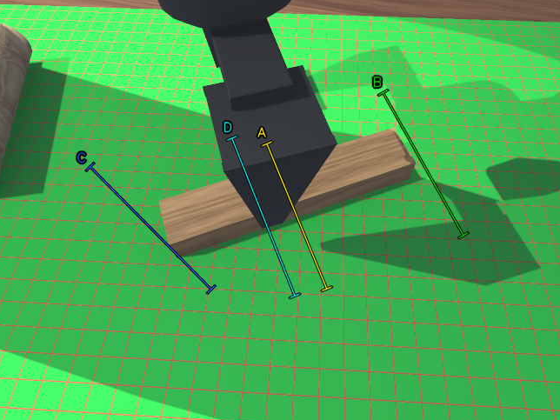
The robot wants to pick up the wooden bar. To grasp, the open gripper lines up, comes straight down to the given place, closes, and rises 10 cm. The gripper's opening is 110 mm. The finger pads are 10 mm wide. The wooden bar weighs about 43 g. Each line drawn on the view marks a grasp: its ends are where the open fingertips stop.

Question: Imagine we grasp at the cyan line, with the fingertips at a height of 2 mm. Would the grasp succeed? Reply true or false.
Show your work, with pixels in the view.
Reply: Open fingertips: (231, 138) and (294, 295)
Way in: clear.
The fingers overlap it by 16 mm from their tips.
Width at the pads: 27 mm
Once gripped, the pads press on it head-on.
Weight: about 43 g
Center of mass: (291, 189), 20 mm horizontally from the middle of where it's gripped
The pads can hold that.
Answer: true
